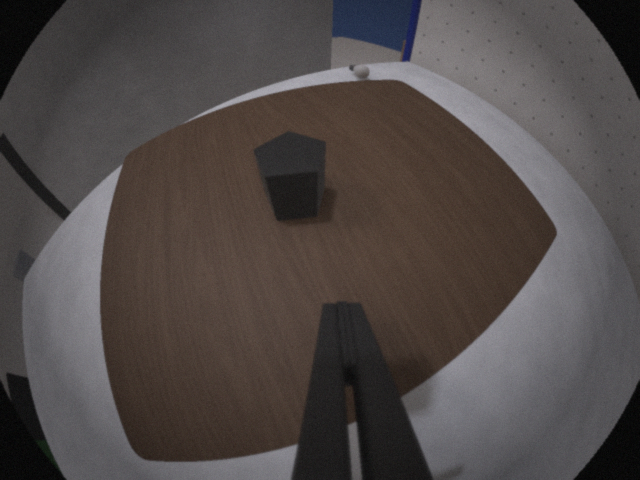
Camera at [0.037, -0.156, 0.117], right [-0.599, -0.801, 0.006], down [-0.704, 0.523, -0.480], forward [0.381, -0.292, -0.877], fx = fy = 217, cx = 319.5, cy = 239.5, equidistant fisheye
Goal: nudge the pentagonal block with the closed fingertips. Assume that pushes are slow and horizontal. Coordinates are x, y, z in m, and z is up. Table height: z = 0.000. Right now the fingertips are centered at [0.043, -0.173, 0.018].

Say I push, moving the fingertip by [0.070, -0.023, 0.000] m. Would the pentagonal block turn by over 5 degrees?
No.

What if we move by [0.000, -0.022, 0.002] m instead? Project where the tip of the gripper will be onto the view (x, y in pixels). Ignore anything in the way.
[377, 284]

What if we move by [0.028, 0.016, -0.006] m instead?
[278, 290]

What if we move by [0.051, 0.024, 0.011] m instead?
[234, 250]

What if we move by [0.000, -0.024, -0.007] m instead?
[375, 286]
